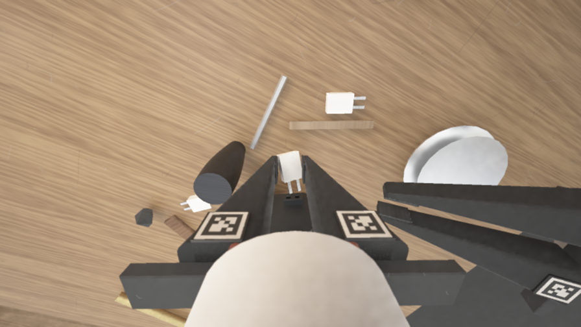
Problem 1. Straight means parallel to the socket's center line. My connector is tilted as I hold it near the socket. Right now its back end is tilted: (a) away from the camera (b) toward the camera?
a
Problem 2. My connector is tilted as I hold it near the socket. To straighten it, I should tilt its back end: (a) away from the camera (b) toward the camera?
b
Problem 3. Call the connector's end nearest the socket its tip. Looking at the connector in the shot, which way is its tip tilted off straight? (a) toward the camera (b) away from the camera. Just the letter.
a
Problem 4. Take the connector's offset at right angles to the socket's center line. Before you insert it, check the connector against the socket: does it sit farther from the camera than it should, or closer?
Closer
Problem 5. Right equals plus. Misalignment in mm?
2 mm
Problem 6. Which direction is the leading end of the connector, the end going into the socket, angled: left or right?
right
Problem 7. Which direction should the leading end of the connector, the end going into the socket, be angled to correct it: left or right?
left
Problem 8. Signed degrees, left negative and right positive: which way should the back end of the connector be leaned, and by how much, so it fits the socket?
+6°
